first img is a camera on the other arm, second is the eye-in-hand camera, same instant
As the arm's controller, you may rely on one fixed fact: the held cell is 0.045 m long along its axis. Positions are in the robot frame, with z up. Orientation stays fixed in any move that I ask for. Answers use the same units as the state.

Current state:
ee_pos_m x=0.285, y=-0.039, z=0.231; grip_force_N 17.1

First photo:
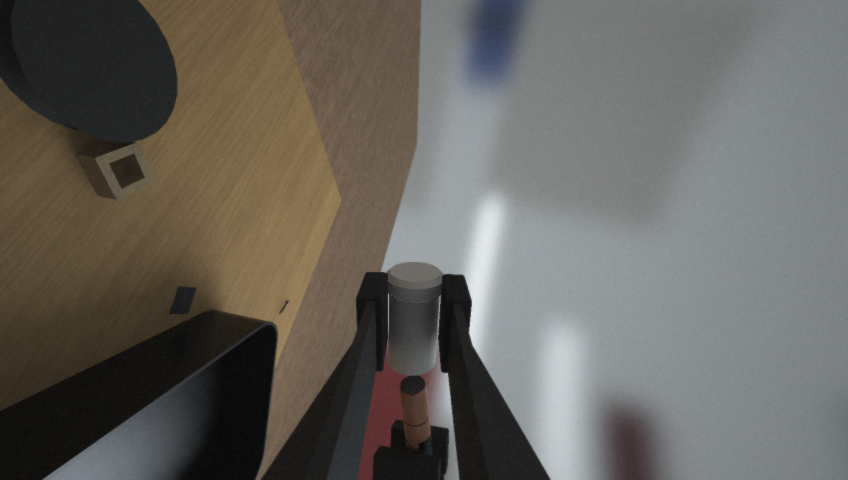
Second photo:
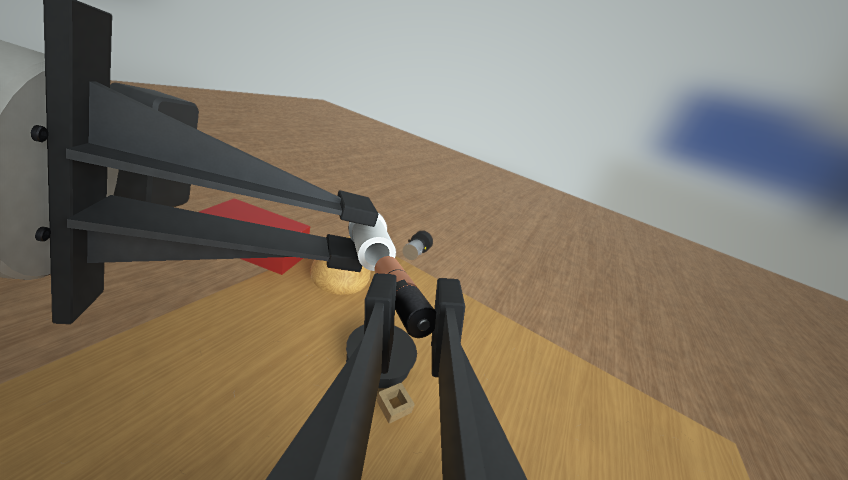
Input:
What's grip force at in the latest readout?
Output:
17.1 N
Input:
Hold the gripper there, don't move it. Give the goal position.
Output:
x=0.285, y=-0.039, z=0.231
